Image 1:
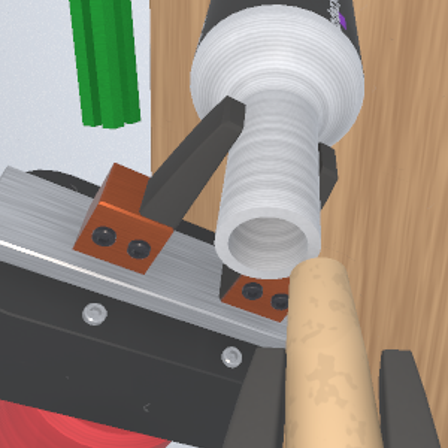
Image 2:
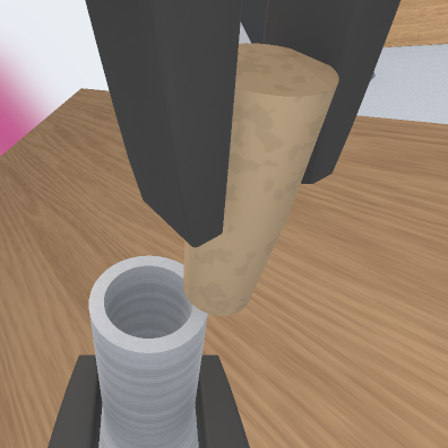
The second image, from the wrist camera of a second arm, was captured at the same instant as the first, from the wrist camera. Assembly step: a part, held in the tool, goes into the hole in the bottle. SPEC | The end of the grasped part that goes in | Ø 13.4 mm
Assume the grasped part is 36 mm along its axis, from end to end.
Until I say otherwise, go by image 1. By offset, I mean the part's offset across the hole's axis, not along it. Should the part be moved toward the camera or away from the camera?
toward the camera
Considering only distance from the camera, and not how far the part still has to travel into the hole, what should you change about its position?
Move it closer to the camera
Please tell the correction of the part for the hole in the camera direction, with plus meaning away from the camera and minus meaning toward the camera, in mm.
-5.3 mm
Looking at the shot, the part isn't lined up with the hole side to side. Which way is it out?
Right
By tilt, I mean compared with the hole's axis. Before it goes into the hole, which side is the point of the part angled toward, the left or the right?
It's angled toward the left.
